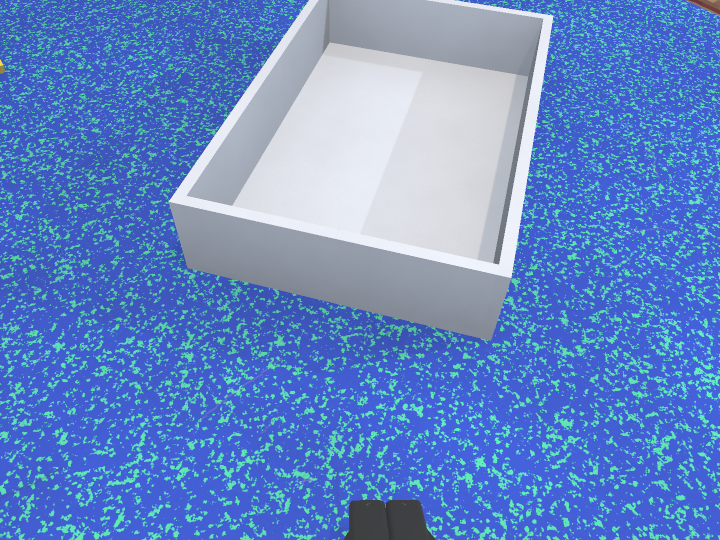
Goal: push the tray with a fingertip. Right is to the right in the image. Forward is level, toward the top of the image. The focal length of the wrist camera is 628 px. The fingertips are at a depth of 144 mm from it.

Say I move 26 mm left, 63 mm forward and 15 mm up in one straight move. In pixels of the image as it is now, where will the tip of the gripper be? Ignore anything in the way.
[288, 267]

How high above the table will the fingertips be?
34 mm

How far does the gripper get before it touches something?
All the way
